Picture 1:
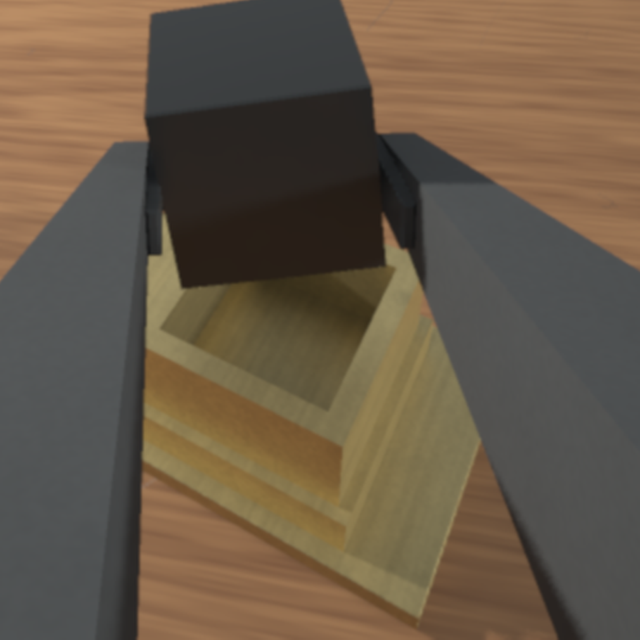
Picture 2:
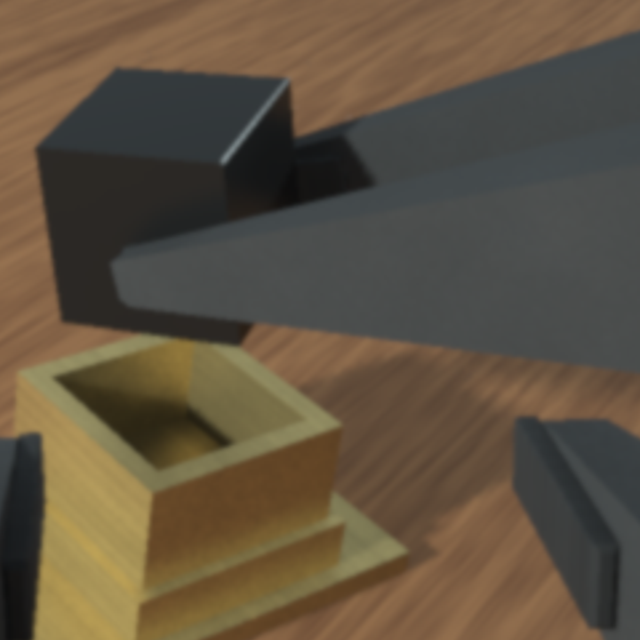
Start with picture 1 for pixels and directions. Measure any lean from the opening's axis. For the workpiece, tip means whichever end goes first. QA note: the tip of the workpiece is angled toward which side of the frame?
Right
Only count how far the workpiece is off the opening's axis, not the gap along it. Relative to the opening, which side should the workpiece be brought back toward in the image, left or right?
Right
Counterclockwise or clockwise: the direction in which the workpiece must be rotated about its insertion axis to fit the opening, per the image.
clockwise
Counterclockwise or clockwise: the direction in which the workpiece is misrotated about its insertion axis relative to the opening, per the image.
counterclockwise
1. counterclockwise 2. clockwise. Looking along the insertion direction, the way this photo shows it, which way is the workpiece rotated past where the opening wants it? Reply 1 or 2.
1
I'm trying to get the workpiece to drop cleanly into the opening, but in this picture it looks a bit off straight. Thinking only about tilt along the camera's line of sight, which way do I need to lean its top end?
Toward the camera
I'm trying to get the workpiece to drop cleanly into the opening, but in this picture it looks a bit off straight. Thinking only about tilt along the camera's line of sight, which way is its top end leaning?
Away from the camera
